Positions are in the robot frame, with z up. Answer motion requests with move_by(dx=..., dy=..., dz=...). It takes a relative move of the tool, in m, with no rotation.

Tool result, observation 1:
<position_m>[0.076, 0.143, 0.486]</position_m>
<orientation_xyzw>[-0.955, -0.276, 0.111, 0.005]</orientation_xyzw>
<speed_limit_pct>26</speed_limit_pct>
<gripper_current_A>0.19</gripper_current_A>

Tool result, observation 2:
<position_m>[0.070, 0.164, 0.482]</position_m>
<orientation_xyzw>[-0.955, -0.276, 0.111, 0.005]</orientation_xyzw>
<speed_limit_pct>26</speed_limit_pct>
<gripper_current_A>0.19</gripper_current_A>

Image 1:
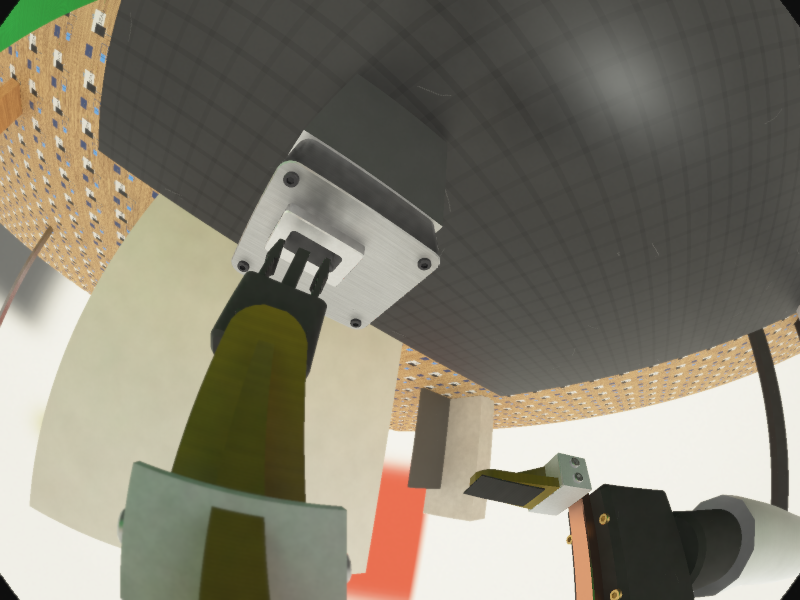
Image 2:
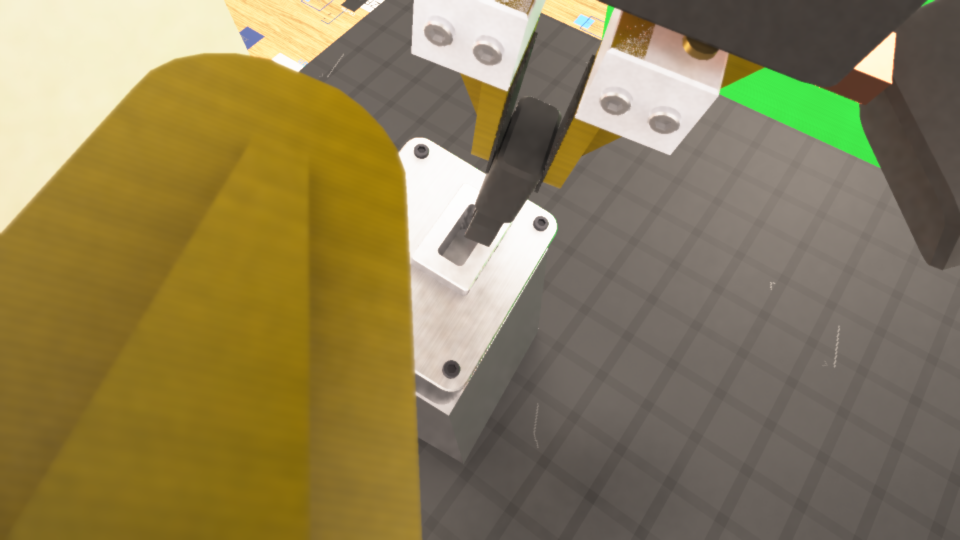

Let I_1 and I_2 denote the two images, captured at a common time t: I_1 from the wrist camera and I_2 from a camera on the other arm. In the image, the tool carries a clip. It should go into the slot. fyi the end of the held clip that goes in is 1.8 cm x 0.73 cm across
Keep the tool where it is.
move_by(dx=0.000, dy=0.000, dz=0.000)
